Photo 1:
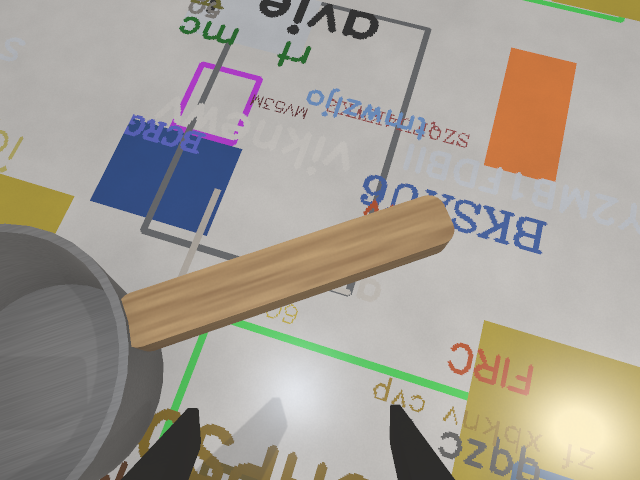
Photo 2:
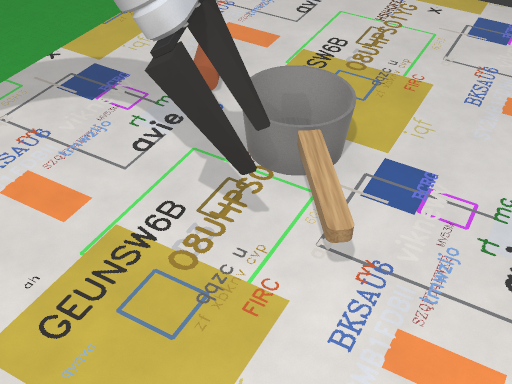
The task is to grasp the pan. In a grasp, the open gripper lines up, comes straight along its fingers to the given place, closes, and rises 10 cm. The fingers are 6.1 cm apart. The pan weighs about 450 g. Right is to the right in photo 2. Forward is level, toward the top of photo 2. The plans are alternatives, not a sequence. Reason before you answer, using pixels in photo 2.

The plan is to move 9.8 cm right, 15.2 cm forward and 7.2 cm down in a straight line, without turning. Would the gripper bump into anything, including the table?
Path of the gripper's tip: (257, 149) to (344, 120)
Height above the table: 8.0 cm to 0.7 cm
After 3.7 cm, a finger hits the pan at (278, 124).
Answer: Yes

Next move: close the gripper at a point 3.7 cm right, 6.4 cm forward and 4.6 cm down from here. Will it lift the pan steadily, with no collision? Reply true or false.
Open fingertips: (289, 167) and (298, 130)
Their height above the table: 3.4 cm
Way in: clear.
The fingers overlap it by 3.7 cm from their tips.
Width at the pads: 0.7 cm
Once gripped, the pads press on it about 10° from head-on.
Weight: about 450 g
Center of mass: (297, 130)
The pads can hold that.
Answer: true

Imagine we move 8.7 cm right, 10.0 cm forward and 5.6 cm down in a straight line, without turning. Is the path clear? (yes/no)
Path of the gripper's tip: (257, 149) to (341, 135)
Height above the table: 8.0 cm to 2.4 cm
After 3.7 cm, a finger hits the pan at (284, 125).
Answer: no
